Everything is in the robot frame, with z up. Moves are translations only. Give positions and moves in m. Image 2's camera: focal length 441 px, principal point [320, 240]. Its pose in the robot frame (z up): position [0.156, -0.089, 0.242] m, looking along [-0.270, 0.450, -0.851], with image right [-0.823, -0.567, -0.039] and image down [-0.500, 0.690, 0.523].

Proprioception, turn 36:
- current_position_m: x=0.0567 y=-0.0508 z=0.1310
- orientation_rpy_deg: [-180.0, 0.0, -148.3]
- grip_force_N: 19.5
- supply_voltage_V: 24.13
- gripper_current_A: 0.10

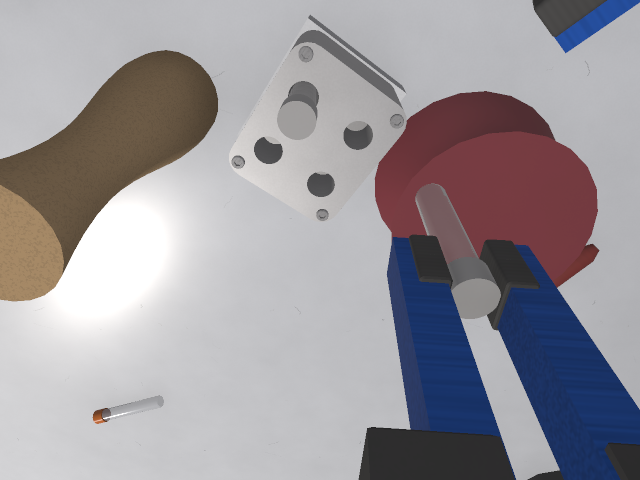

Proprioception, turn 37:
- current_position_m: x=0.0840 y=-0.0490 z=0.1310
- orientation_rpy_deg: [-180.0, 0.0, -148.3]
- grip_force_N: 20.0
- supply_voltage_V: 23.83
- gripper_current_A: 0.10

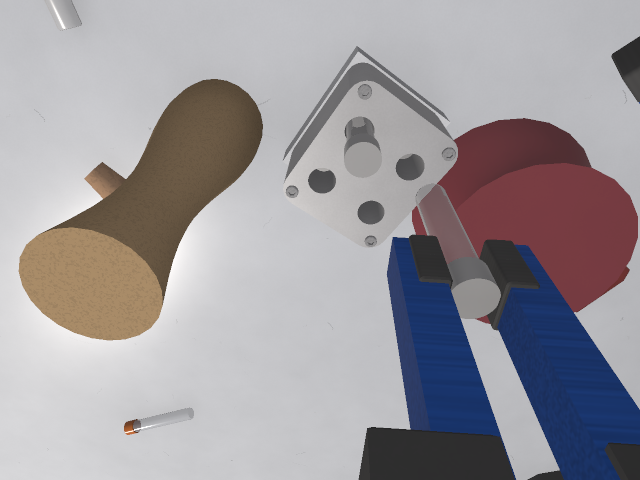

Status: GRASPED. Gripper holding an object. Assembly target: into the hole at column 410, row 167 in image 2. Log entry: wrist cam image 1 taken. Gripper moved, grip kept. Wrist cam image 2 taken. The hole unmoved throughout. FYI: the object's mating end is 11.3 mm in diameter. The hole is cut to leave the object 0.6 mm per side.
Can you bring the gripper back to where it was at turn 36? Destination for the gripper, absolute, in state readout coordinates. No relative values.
x=0.0567 y=-0.0508 z=0.1310
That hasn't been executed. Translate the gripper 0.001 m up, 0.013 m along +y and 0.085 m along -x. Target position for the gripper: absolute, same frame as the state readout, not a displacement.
x=-0.0010 y=-0.0360 z=0.1320
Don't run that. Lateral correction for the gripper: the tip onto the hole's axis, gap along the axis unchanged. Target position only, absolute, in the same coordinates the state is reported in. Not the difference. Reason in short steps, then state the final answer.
Now at x=0.0840 y=-0.0490 z=0.1310
Move by x=0.0009 y=0.0034 z=0.0000
x: 0.0840 + 0.0009 = 0.0849
y: -0.0490 + 0.0034 = -0.0456
z: 0.1310 + 0.0000 = 0.1310
So: x=0.0849 y=-0.0456 z=0.1310
